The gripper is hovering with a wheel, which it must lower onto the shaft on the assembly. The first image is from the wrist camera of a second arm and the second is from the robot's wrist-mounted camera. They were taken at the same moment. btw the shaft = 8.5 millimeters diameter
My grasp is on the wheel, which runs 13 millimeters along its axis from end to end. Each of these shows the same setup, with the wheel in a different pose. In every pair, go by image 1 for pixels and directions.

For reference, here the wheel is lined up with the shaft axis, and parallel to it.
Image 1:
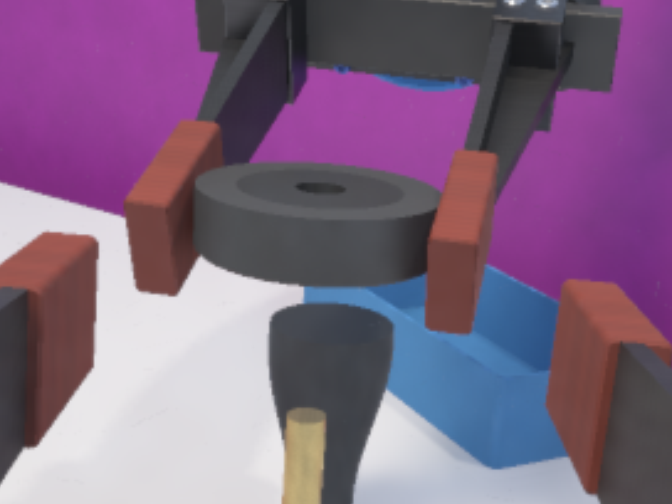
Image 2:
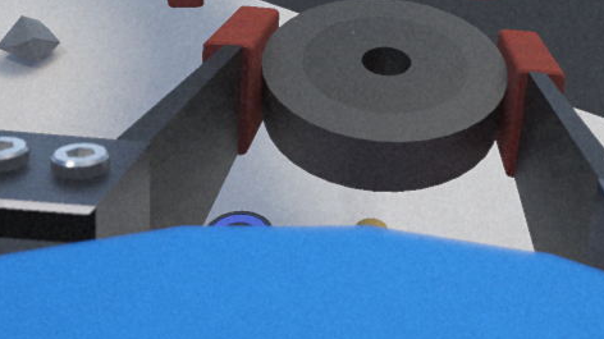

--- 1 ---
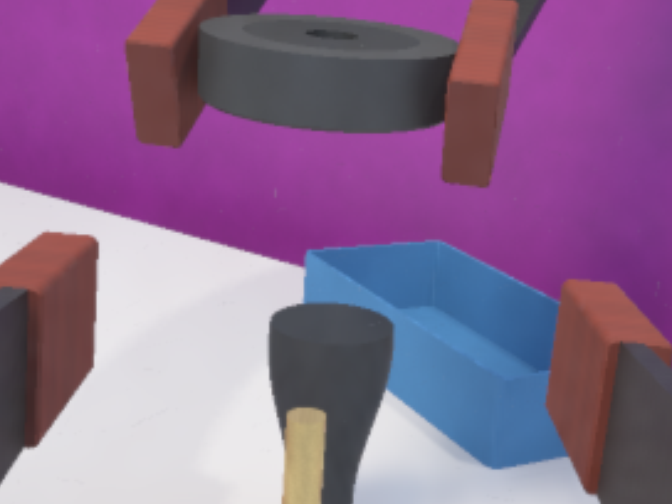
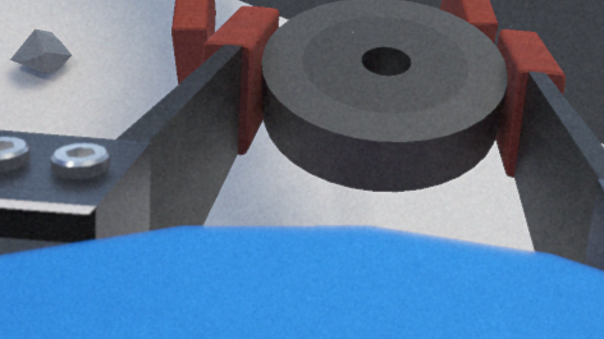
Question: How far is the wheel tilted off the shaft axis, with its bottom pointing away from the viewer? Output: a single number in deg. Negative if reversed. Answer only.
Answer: 3.1
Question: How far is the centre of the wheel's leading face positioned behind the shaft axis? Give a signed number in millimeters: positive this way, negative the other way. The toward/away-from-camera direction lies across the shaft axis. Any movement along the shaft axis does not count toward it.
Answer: -1.6
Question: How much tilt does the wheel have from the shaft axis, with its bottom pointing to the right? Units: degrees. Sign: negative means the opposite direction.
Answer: -0.5
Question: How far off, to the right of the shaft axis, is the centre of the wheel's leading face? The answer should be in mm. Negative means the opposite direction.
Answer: 0.2

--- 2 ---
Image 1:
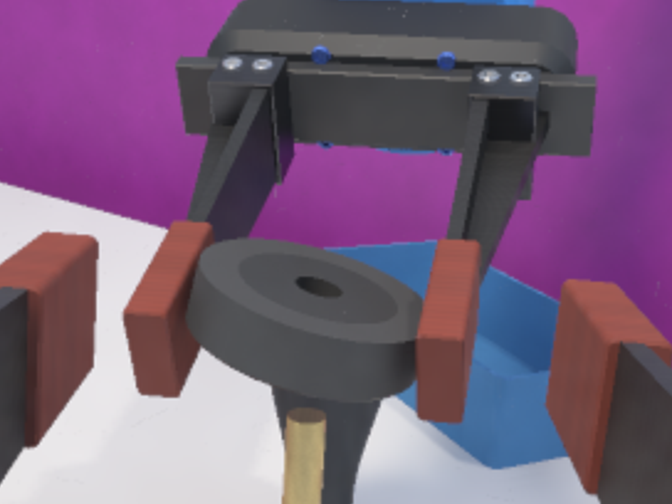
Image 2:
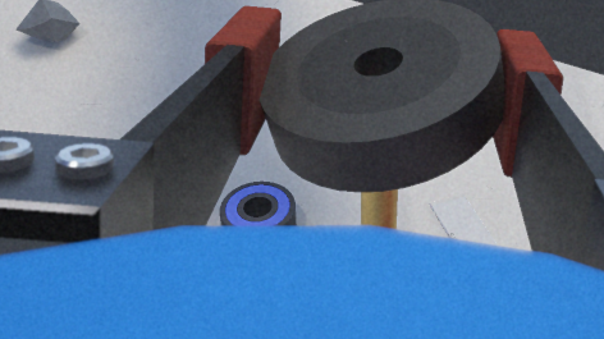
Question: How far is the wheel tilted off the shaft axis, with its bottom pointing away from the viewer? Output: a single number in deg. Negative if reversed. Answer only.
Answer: 2.7
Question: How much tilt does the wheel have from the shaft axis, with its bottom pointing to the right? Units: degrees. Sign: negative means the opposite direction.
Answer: -11.7
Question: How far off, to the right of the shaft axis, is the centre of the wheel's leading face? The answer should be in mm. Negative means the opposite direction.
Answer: -1.8

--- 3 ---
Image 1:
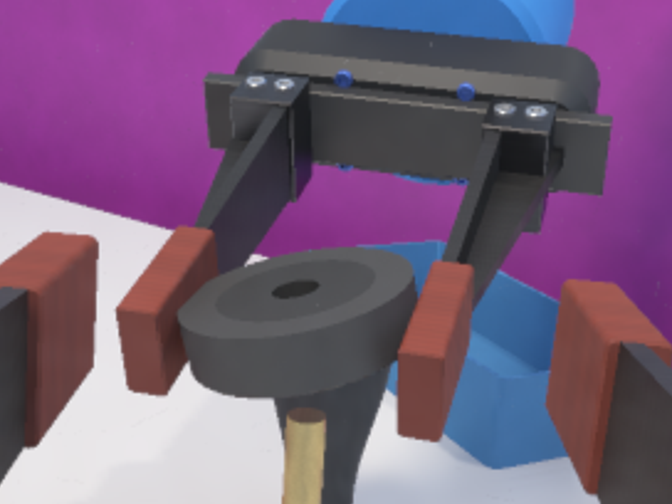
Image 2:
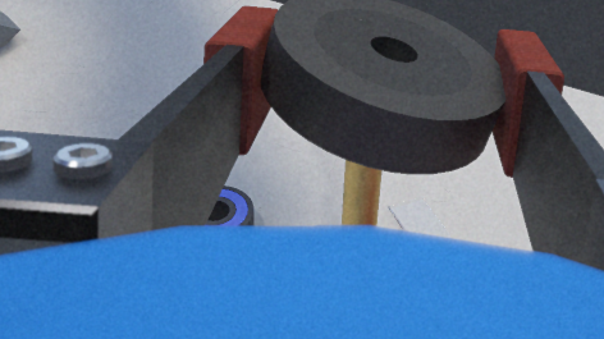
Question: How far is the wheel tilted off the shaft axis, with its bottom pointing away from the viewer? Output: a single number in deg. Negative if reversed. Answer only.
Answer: 2.1
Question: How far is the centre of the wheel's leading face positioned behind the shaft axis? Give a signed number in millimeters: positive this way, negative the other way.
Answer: 3.0
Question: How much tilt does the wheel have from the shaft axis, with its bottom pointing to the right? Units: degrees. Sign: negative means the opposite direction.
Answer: 14.0
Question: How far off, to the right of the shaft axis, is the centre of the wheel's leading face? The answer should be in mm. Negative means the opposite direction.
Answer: -0.7

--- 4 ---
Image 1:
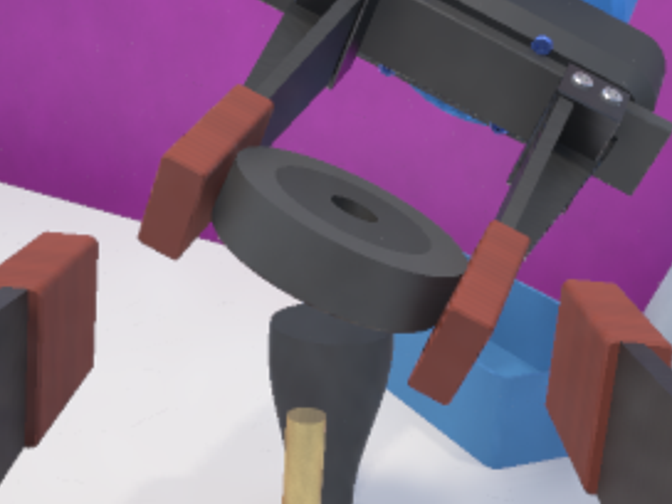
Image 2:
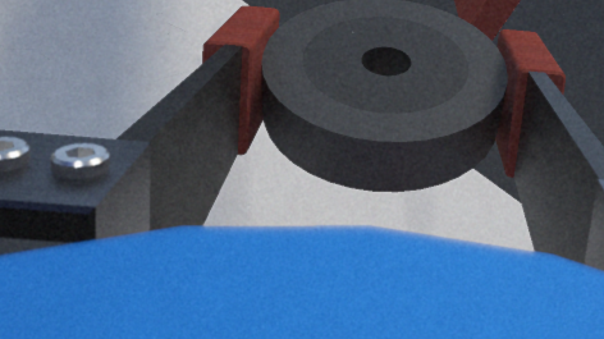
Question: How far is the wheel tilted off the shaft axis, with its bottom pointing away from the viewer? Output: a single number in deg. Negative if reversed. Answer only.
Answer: 3.6
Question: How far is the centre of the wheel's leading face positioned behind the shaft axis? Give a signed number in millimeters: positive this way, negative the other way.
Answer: -6.3
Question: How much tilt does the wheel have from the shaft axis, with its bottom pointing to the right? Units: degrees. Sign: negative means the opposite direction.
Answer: -21.5
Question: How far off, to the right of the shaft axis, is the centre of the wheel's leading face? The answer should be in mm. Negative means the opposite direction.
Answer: 2.0

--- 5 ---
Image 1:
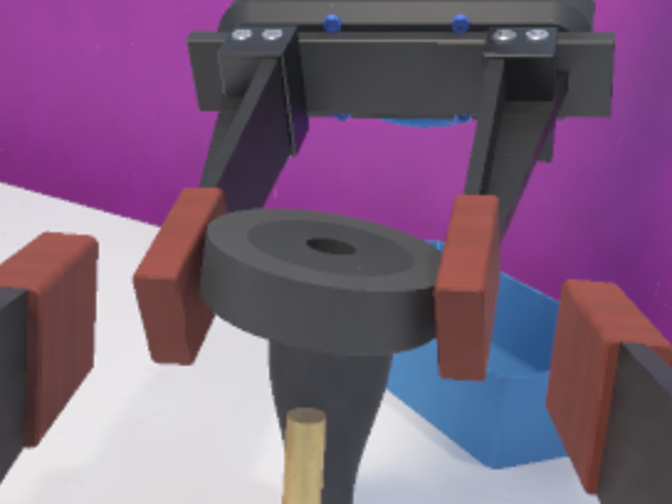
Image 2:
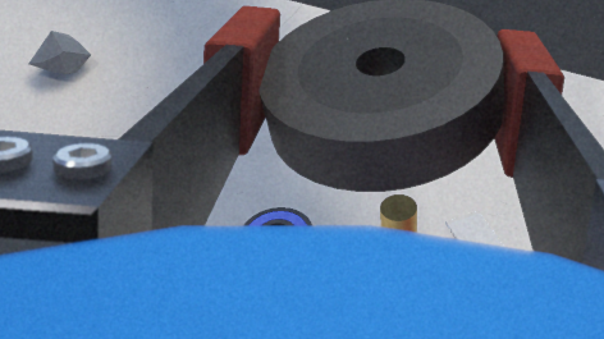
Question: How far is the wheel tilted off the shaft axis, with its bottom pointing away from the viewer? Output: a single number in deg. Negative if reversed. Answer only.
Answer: 1.3
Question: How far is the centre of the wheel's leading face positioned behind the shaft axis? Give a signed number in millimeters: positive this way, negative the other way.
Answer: -3.0
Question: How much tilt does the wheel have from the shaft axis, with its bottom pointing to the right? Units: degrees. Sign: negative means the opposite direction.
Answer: -5.6
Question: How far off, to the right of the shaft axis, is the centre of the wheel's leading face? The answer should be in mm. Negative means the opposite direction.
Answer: 1.6
